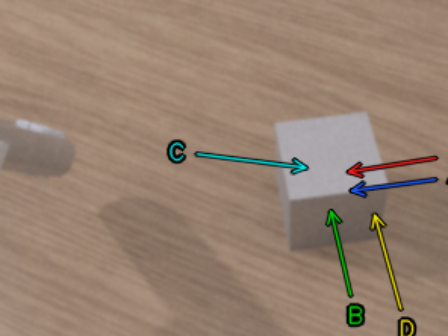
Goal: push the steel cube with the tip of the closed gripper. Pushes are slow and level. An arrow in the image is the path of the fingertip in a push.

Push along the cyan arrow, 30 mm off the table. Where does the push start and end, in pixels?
From [196, 154] to [305, 167]

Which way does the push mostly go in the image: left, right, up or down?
right

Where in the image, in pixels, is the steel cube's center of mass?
[327, 182]

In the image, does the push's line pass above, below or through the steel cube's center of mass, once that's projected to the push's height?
Through it

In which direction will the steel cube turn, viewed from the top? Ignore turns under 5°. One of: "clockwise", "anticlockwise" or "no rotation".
no rotation
